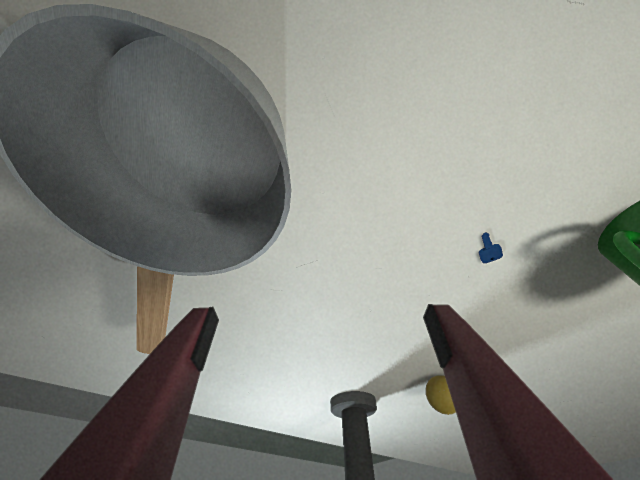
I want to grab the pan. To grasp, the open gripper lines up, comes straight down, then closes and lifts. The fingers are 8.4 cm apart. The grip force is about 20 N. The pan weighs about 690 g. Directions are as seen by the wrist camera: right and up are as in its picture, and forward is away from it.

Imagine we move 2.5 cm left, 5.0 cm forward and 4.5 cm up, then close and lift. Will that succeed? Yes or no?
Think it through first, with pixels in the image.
Open fingertips: (206, 212) and (349, 211)
Their height above the table: 7.5 cm
Way in: clear.
Between the pads: nothing. They close 0.7 cm short of it.
Answer: No

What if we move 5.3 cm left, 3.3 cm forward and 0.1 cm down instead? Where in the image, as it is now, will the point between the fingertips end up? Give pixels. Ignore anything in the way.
(220, 296)

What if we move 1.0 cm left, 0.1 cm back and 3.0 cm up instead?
(296, 238)

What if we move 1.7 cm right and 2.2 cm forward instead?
(355, 299)

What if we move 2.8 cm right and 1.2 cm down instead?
(389, 340)

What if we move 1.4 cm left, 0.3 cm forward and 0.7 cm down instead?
(287, 325)

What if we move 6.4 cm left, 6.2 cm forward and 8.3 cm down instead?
(220, 416)

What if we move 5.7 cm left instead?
(180, 311)

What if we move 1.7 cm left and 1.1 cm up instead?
(278, 284)
